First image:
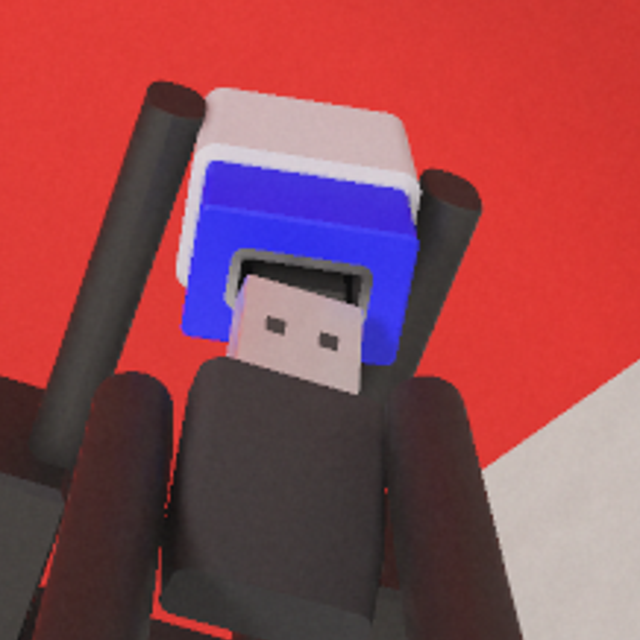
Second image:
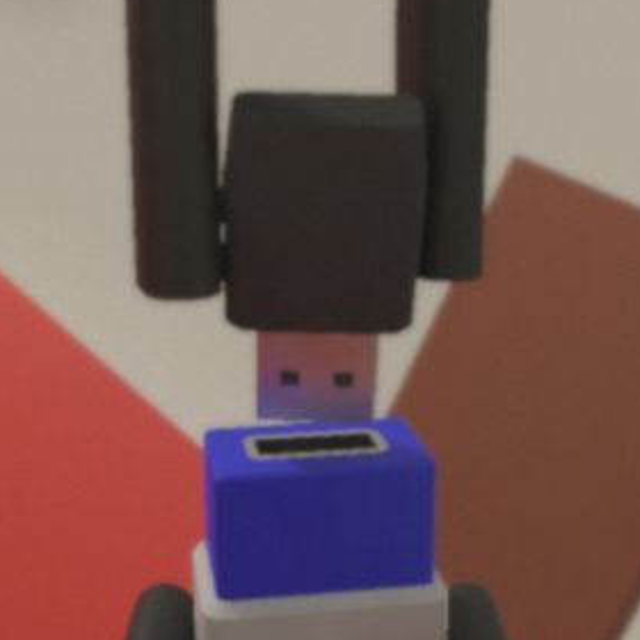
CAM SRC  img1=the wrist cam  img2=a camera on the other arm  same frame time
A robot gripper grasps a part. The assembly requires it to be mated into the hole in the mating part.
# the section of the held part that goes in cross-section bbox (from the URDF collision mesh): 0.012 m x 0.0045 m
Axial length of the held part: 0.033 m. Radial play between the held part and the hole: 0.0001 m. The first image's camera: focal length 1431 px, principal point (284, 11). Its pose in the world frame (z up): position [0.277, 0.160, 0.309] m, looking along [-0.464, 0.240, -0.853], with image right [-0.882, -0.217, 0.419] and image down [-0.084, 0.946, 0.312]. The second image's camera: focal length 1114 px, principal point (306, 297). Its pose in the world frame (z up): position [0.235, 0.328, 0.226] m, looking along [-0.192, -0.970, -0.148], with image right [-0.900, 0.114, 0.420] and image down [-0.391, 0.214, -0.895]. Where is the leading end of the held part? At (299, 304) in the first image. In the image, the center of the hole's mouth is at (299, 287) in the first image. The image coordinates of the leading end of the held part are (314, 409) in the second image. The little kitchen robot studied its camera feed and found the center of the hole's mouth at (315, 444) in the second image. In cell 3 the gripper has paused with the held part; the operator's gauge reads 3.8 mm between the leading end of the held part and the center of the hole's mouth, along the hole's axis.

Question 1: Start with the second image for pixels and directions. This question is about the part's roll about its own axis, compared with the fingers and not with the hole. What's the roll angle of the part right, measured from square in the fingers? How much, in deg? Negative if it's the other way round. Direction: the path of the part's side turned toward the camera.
-17.5

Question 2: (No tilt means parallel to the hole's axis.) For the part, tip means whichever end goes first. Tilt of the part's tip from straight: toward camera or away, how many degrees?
Away, 21.2°

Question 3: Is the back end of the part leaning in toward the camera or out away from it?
toward

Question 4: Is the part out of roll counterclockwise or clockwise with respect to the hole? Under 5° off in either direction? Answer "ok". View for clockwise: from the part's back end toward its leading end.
clockwise

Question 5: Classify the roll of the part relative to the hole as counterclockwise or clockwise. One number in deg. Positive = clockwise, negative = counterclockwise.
10.0

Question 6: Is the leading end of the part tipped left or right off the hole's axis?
left
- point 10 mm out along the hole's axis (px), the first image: (300, 334)
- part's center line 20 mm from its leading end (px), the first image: (280, 474)
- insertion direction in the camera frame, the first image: [0.00, -0.25, 0.97]
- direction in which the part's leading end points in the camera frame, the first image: [0.09, -0.57, 0.82]
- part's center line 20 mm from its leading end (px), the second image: (321, 241)
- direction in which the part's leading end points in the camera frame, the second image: [-0.02, 0.83, 0.55]
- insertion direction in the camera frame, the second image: [0.00, 0.98, 0.22]
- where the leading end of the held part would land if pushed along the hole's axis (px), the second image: (315, 444)
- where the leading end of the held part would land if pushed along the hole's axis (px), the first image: (298, 287)

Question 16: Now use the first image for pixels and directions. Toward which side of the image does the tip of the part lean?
Right

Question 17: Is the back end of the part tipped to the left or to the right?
left

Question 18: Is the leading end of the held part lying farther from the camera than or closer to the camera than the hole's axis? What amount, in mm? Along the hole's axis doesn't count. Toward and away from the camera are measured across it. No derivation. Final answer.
0.0 mm
